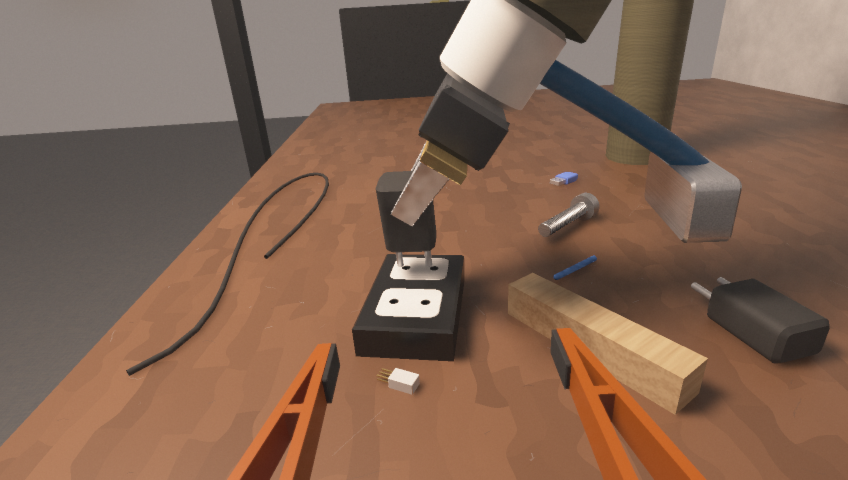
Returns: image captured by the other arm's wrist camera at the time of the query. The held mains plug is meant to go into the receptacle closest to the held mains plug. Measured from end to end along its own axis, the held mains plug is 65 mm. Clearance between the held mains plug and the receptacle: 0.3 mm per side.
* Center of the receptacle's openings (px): (420, 267)
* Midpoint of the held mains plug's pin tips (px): (414, 265)
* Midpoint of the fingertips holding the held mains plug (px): (405, 208)
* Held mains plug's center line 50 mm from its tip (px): (405, 199)
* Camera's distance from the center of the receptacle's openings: 31.5 cm
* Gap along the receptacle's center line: 2.5 mm
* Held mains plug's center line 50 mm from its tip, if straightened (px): (409, 194)
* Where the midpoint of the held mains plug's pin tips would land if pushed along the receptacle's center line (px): (415, 268)
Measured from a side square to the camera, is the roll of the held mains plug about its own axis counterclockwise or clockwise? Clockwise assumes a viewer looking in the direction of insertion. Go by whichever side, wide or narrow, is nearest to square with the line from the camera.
Clockwise
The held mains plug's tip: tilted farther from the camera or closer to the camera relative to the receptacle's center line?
Farther
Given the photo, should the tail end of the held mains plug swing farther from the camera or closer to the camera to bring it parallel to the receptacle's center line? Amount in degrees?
Farther, 8 degrees
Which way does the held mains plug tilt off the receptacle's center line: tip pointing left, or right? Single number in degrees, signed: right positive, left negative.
3
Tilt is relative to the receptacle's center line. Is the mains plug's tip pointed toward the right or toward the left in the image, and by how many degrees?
Toward the right, 3°
